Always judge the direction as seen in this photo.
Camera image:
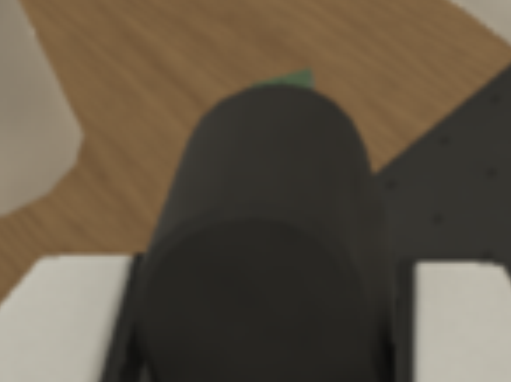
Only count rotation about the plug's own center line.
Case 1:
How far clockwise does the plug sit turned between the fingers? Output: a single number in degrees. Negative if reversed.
-18
